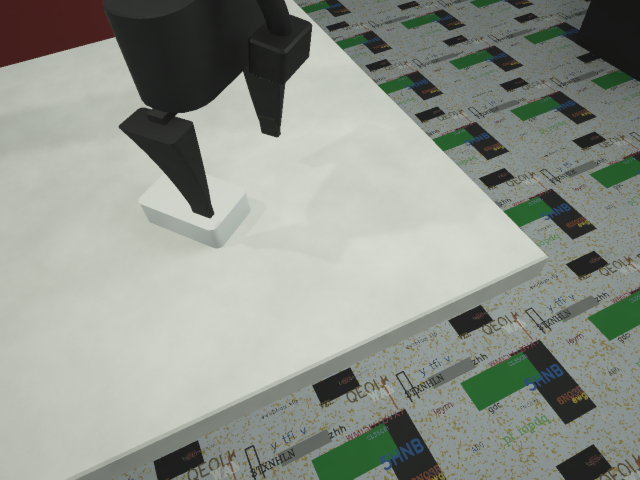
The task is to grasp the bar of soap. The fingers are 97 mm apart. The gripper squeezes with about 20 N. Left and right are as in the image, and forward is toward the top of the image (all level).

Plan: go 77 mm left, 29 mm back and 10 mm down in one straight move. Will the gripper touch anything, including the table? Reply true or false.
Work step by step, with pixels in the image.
Path of the gripper's tip: (239, 170) to (145, 208)
Height above the table: 44 mm to 34 mm
Nothing is in the way.
Answer: false
